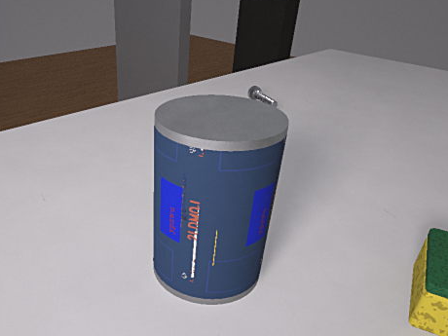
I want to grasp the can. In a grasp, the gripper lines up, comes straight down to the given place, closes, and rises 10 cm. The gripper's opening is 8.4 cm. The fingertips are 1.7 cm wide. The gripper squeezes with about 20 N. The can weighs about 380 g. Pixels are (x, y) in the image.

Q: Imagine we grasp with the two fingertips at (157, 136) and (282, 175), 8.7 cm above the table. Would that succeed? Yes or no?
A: Yes
